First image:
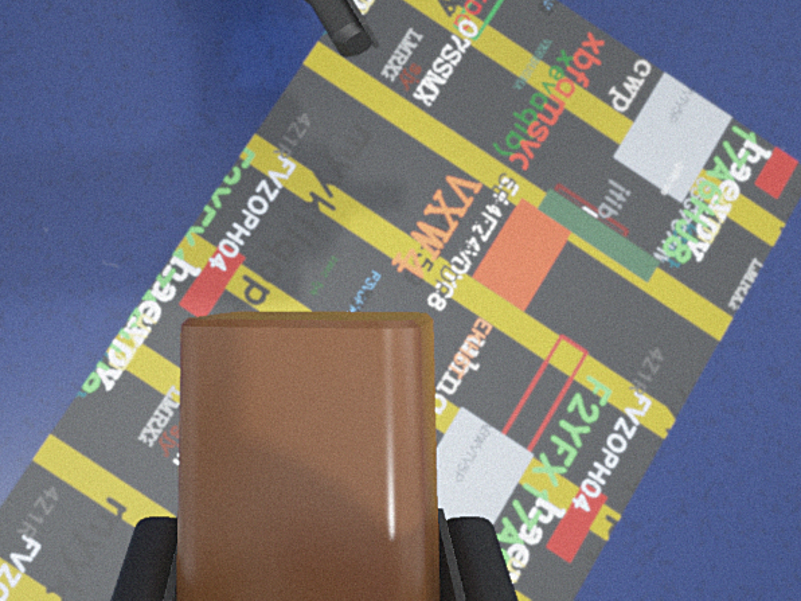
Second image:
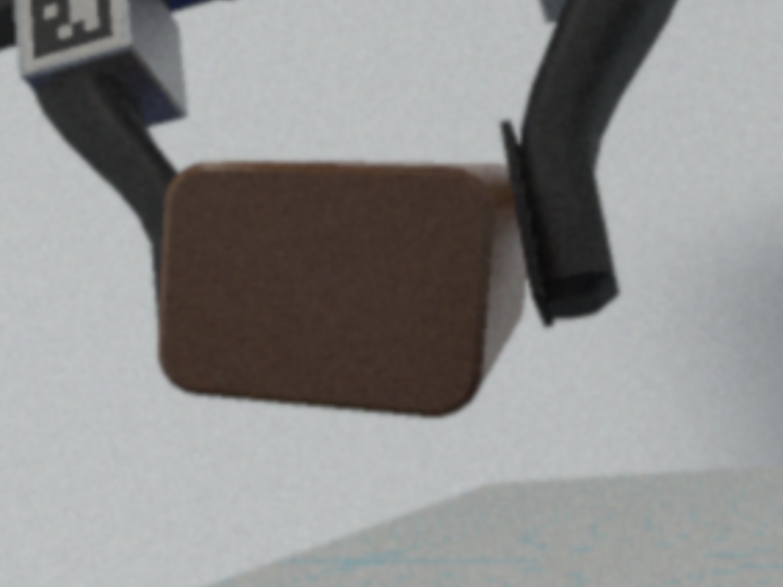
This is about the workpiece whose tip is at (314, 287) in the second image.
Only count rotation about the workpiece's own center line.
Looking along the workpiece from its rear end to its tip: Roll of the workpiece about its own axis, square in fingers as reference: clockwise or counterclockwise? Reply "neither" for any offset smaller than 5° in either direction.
Counterclockwise

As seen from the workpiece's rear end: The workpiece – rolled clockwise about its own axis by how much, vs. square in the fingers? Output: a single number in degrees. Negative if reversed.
-14.9
